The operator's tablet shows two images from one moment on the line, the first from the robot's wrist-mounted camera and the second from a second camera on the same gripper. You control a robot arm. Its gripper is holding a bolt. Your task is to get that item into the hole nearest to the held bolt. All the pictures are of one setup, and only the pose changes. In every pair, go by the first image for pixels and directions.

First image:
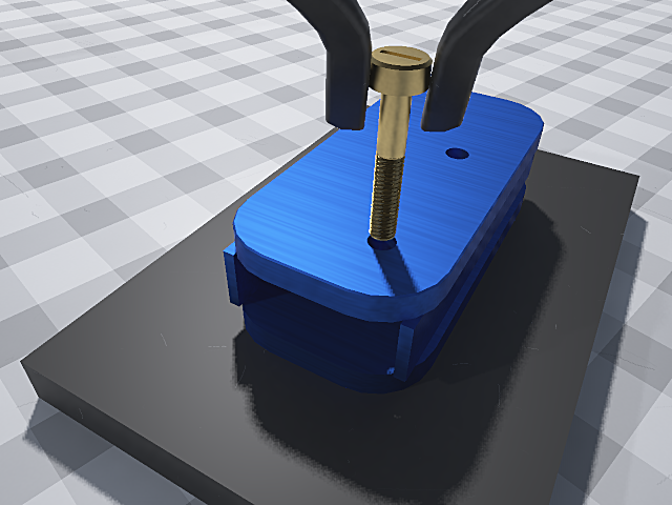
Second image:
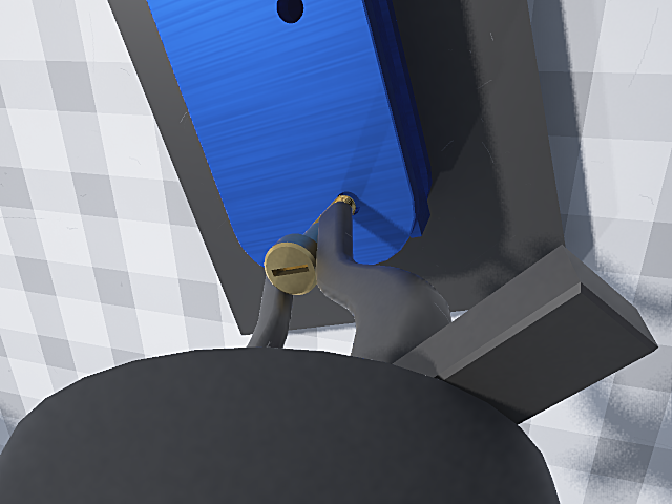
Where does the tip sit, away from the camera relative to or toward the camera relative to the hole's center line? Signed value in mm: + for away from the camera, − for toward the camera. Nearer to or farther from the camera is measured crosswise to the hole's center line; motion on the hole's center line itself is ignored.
0
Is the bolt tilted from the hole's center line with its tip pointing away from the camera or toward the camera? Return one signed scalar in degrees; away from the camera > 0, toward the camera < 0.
0
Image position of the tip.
[382, 233]
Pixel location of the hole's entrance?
[381, 241]

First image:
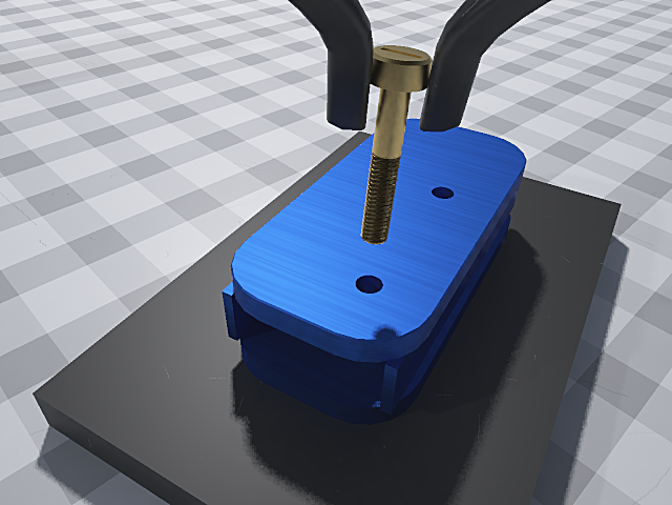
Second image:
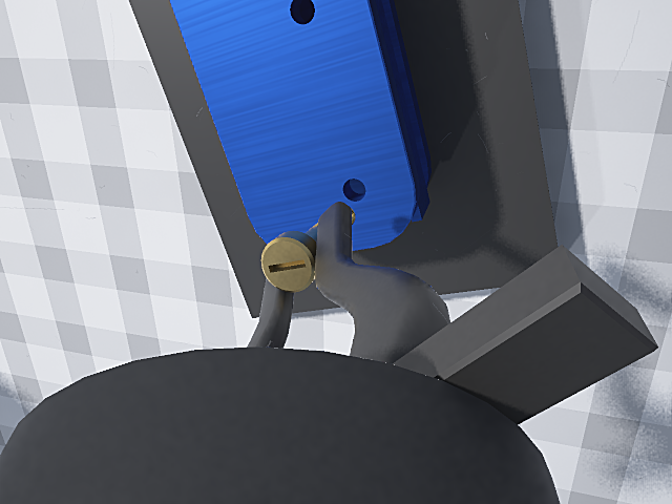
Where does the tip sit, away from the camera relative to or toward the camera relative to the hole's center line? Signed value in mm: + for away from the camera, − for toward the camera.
-3
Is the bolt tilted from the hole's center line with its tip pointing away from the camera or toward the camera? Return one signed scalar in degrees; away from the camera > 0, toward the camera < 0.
-5
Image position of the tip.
[373, 237]
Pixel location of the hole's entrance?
[369, 284]
